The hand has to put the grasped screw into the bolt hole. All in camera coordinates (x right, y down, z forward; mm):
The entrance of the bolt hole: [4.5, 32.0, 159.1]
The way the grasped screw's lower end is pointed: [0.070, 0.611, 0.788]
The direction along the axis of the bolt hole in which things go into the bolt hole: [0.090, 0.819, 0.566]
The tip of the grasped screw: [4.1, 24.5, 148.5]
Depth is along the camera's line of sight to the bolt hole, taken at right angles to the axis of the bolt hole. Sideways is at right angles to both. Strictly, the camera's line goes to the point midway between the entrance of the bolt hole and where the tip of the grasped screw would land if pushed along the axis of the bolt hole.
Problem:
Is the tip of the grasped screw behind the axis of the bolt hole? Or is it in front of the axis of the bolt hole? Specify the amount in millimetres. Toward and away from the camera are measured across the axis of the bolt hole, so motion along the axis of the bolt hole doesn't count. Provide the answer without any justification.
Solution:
4.5 mm in front
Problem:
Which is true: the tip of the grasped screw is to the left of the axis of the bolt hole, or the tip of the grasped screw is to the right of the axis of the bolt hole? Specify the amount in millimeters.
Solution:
0.4 mm right
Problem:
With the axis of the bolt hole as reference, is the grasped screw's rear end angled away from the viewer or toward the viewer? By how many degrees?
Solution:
18° toward
